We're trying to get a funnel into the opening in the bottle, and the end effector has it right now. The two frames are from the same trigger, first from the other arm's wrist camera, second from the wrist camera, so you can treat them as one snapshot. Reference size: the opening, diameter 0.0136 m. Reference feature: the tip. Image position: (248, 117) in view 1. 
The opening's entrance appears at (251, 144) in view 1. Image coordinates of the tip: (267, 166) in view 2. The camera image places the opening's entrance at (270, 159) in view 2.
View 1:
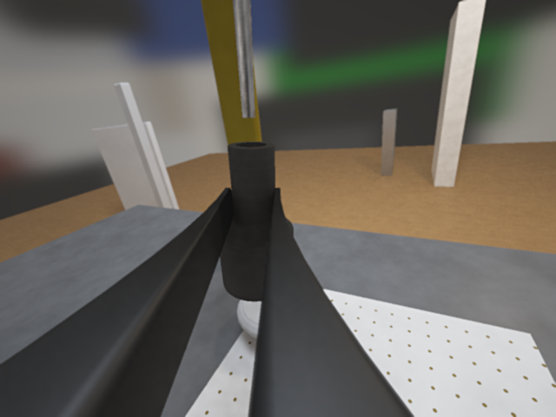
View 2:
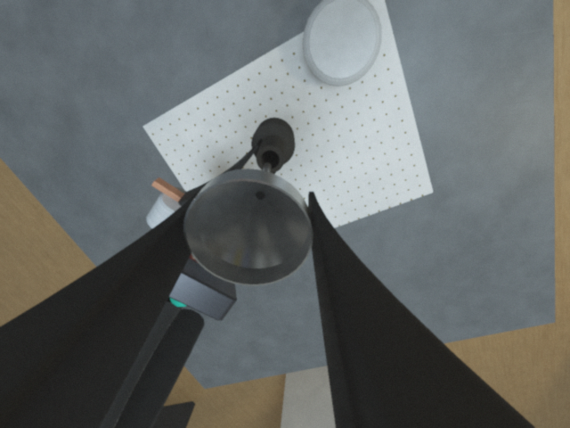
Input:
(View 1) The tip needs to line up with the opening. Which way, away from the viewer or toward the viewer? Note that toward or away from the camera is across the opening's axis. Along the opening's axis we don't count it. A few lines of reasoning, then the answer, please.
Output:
View 1: tip at (248, 117), opening at (251, 144)
View 2: tip at (267, 166), opening at (270, 159)
Let g be the gap along the axis, d the offset away from view 1's camera, and s the offset to the right in view 1
s ≈ -0.3 mm
In view 1 it looks 10.9 mm out along the axis: 0.99 g + 0.14 d = 10.9
In view 2 it looks 4.7 mm out along the axis: 0.3 g - 0.91 d + 0.29 s = 4.7
Solving: g = 11.2 mm, d = -1.6 mm
=> Away
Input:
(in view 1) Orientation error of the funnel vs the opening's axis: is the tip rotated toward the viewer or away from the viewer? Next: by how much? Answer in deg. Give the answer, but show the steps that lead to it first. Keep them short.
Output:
If it were straight, the funnel would be seen about 88° from end-on
It's seen about 87° from end-on
Its rear end leans 88 - 87 = 1° toward the viewer, so its tip points away from the viewer
=> Away, 1 degree
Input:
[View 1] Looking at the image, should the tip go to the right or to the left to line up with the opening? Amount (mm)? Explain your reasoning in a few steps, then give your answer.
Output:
Tip at (248, 117), opening at (251, 144)
Gap along the axis ≈ 11.2 mm
Pushed straight in, it lands at (250, 145)
Its miss has a component of 0.8 px to the left
Scale that way ≈ 2.32 px/mm
Offset = 0.8 / 2.32 = 0.3 mm
=> Right, 0.3 mm
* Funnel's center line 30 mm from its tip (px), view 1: (243, 28)
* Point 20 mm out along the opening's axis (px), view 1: (248, 93)
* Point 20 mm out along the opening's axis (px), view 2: (268, 168)
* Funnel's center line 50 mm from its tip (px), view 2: (259, 197)
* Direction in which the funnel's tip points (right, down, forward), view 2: [-0.01, -0.49, 0.87]
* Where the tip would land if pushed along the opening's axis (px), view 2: (268, 161)
